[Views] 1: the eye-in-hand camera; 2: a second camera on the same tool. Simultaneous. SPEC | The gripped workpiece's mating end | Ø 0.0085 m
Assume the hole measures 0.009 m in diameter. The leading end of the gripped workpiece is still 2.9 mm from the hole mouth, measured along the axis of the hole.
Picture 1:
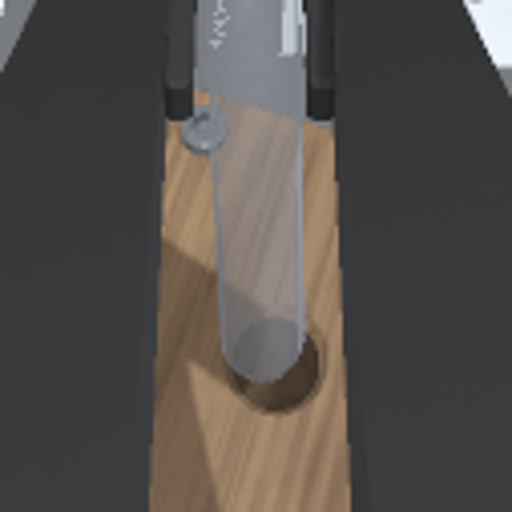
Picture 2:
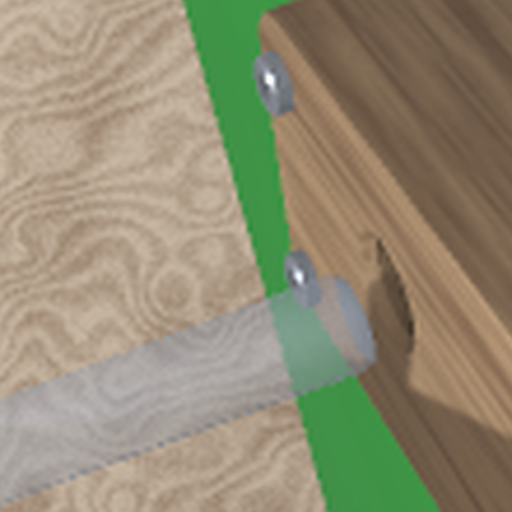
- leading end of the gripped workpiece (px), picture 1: (261,340)
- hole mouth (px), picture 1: (275,357)
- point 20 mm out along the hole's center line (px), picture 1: (276,230)
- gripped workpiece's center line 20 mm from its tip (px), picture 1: (258,214)
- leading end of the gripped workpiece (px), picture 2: (355,319)
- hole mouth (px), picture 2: (387,291)
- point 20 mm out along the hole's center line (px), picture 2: (150,375)
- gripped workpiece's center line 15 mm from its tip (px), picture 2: (179,385)
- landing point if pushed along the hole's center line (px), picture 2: (391,307)
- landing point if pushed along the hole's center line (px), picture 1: (261,358)

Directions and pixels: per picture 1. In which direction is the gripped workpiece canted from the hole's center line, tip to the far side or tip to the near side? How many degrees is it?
far side, 1°

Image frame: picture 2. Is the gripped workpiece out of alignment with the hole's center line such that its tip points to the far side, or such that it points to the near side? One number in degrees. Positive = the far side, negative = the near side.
0

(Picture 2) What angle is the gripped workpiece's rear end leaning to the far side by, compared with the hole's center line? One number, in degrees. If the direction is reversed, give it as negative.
0

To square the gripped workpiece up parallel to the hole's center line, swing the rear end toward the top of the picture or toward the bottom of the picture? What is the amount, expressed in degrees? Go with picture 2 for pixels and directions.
up, 1°
